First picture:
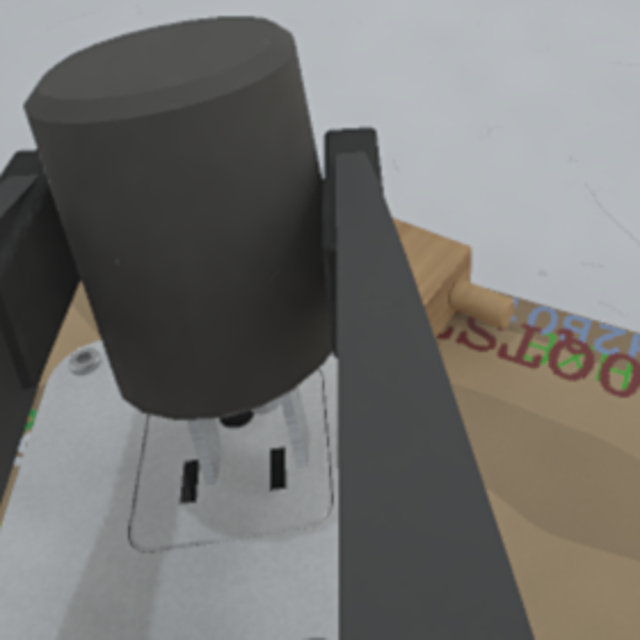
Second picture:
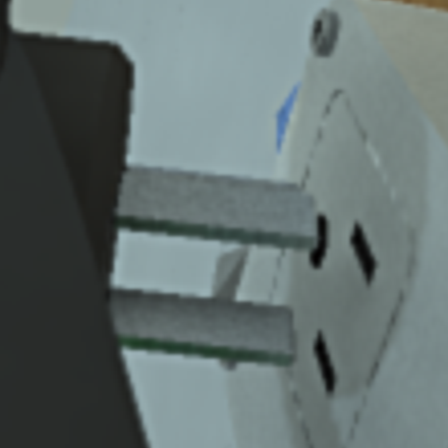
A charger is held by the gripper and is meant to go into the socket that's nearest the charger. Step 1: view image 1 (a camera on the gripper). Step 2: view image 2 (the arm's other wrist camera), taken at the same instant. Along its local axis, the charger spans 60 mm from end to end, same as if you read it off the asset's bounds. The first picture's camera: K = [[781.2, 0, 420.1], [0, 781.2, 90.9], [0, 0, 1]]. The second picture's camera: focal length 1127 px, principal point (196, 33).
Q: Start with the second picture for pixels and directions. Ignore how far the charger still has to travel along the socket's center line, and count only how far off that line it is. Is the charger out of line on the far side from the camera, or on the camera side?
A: On the camera side, 5 mm.
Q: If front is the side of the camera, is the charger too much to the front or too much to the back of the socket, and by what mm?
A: Too much to the front, 5 mm.
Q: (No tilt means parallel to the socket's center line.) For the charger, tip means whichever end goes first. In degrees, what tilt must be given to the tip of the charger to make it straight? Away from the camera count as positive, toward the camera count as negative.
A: +10°
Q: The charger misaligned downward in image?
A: No
